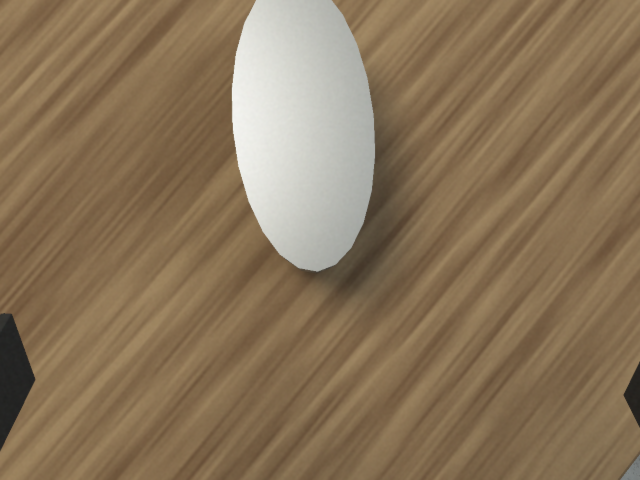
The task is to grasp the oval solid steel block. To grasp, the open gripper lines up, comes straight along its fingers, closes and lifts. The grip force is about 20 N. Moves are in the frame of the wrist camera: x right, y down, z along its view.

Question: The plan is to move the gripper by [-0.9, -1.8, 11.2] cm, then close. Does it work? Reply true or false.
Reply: false
